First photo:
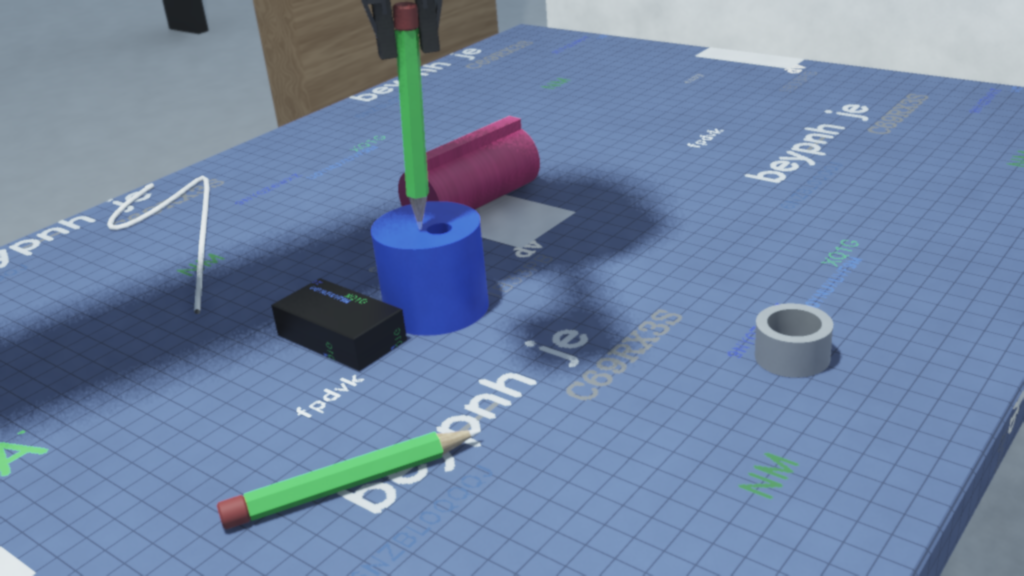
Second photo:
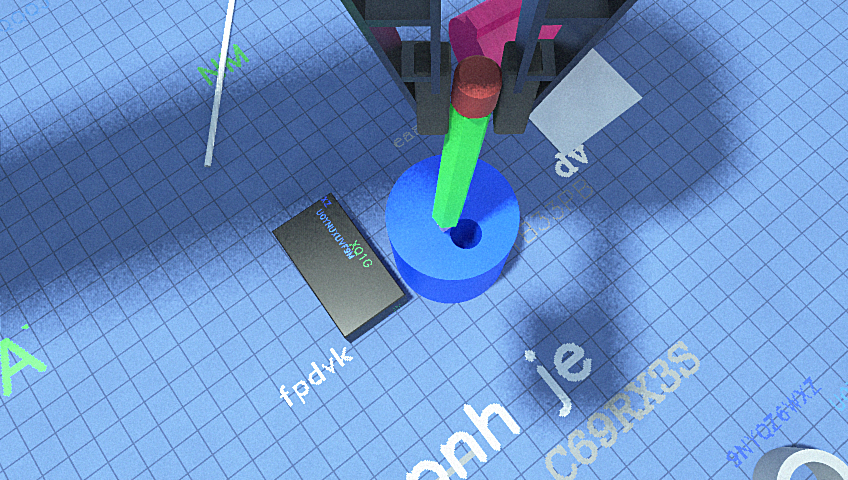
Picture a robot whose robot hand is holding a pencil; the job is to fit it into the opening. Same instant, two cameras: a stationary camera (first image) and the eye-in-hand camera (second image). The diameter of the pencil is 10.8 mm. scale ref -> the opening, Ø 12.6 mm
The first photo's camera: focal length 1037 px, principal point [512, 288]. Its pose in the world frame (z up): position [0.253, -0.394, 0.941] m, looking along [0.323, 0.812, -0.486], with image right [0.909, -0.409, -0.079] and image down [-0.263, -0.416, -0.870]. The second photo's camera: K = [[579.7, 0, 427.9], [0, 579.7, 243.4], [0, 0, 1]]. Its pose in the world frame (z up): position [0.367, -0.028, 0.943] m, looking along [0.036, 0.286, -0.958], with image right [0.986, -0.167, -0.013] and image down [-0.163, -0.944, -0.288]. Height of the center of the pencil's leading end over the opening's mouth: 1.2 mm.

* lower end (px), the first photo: [420, 229]
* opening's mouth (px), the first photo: [439, 228]
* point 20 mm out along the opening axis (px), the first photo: [434, 190]
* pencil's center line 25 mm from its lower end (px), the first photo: [416, 180]
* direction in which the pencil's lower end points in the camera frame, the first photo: [0.02, 0.88, 0.47]
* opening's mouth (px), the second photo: [466, 233]
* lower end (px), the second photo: [442, 231]
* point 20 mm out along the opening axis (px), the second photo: [468, 216]
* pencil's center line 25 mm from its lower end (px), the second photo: [448, 208]
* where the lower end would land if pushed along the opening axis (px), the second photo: [442, 232]
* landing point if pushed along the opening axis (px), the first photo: [420, 231]
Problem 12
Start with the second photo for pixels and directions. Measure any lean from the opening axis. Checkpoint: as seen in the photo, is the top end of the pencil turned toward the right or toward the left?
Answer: right
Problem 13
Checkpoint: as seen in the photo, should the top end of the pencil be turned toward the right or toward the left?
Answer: left
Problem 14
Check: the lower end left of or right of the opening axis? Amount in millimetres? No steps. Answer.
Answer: left, 9.1 mm
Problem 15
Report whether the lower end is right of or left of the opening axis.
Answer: left
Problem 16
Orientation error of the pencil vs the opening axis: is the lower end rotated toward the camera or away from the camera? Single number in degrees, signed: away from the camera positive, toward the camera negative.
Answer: -1
